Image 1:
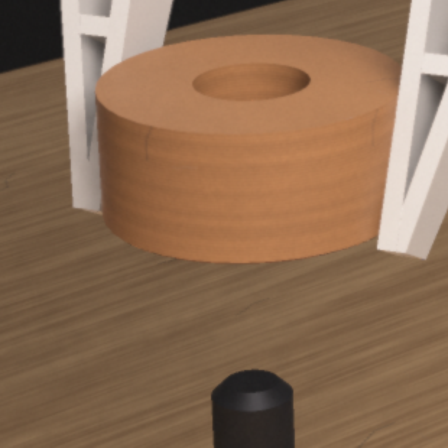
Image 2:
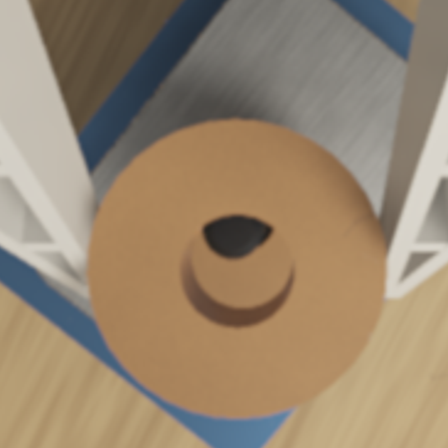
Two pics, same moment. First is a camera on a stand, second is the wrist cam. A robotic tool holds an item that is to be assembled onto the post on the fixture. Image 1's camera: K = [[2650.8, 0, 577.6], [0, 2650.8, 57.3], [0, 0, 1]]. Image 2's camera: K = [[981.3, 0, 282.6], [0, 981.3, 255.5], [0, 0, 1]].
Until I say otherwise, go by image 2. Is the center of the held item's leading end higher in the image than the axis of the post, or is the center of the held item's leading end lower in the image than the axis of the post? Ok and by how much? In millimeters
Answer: Lower, 2.3 mm
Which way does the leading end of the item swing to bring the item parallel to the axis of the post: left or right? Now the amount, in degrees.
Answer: 0.0°
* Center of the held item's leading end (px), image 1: (256, 205)
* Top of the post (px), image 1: (251, 381)
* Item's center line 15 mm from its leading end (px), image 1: (252, 109)
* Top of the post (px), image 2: (232, 229)
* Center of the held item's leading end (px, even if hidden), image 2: (242, 257)
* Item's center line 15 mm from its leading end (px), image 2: (238, 268)
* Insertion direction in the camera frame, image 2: [0.00, -0.10, 0.99]
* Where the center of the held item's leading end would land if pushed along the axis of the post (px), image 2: (248, 241)
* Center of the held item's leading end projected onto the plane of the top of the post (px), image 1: (264, 390)
